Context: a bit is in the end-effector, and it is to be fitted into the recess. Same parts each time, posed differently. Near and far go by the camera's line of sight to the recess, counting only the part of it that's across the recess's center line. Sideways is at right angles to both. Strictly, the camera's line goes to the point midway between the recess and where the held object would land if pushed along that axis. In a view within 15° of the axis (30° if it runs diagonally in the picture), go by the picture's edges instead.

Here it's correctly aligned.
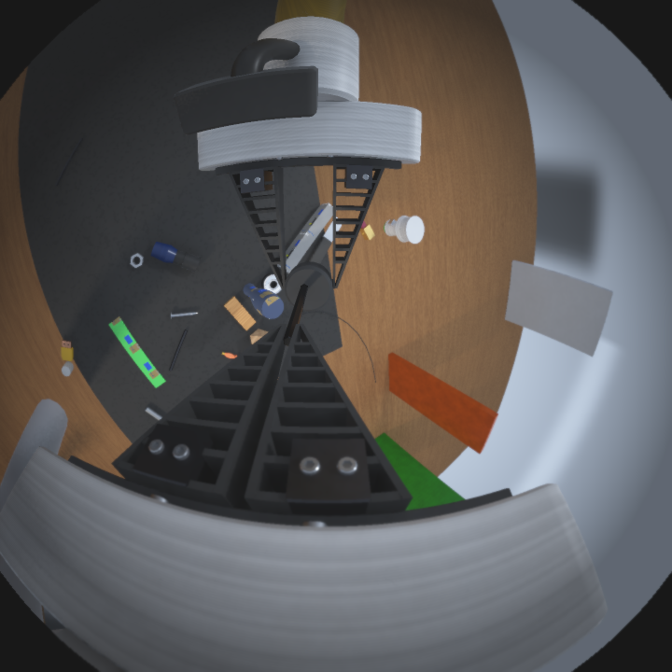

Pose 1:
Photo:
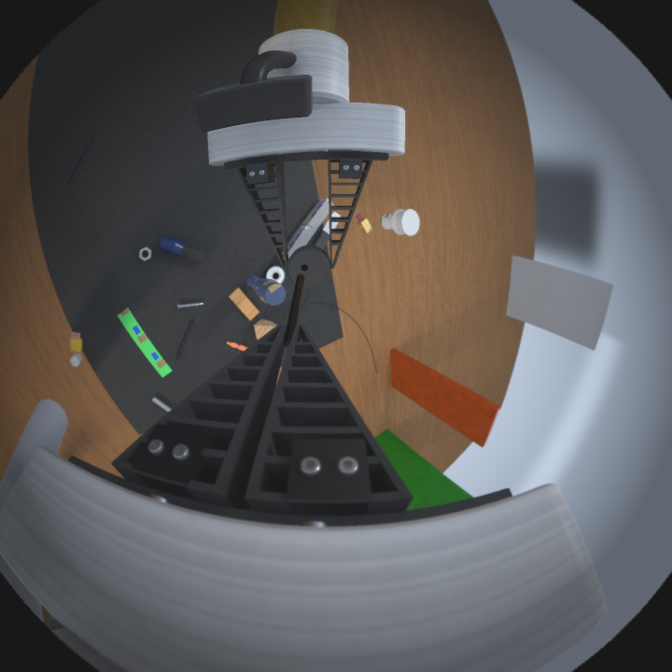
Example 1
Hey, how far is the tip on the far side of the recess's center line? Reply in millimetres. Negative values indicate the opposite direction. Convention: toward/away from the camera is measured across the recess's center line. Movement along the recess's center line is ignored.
0
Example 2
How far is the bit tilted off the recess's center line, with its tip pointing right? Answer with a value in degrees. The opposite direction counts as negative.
-5
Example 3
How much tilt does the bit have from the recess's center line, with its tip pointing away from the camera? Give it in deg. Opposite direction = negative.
-7
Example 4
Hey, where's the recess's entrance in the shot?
[304, 267]
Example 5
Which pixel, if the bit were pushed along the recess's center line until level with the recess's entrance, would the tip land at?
[304, 267]
